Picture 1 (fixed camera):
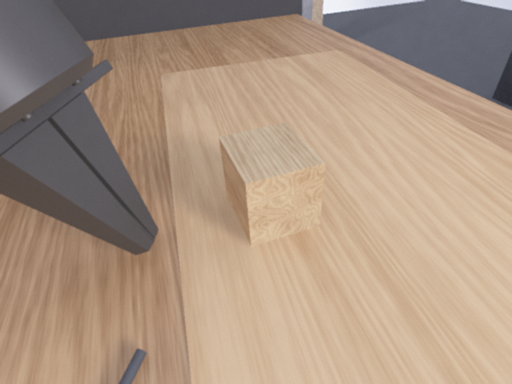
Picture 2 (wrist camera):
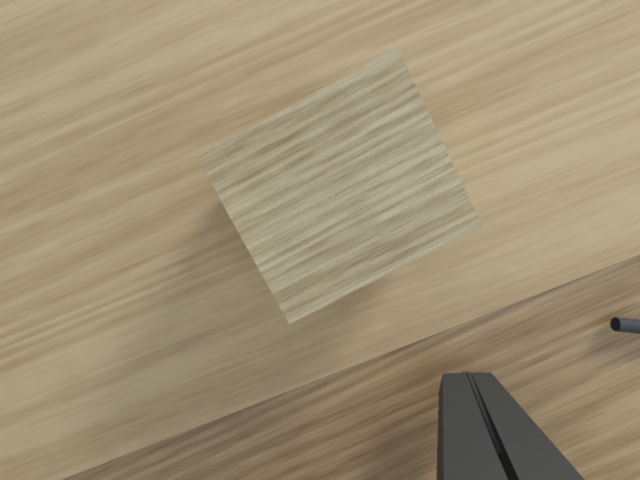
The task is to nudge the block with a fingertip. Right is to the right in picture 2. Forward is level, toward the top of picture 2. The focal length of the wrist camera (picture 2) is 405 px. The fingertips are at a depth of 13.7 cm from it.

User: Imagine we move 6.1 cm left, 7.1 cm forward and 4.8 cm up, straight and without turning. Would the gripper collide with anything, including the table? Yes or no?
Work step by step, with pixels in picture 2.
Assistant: Path of the gripper's tip: [463, 379] to [258, 154]
Height above the table: 1.0 cm to 5.8 cm
After 5.6 cm, a finger hits the block at [352, 280].
Answer: Yes
